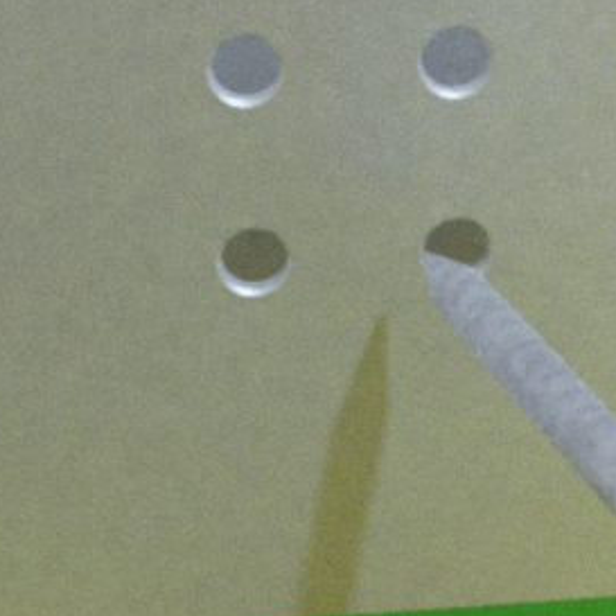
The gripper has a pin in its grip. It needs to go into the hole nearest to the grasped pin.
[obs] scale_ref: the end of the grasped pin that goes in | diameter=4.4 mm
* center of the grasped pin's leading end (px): (424, 254)
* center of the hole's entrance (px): (457, 251)
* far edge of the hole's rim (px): (463, 280)
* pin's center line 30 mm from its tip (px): (599, 448)
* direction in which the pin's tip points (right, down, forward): [-0.40, -0.28, 0.87]
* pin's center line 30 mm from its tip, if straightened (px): (464, 465)
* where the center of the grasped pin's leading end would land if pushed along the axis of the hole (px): (419, 226)

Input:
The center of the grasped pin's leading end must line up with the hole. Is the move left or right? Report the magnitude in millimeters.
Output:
right, 2.7 mm

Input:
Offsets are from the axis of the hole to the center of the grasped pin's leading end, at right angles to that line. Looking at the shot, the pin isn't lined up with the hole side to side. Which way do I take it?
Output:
Right

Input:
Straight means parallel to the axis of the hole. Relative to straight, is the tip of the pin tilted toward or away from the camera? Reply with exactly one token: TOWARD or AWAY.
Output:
TOWARD

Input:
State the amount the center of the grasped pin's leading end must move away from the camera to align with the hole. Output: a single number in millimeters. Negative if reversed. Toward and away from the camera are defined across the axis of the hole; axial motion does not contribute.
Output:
3.0

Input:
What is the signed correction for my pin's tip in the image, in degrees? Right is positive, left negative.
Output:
17°

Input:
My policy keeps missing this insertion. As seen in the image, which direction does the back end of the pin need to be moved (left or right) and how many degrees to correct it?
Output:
Left, 17 degrees
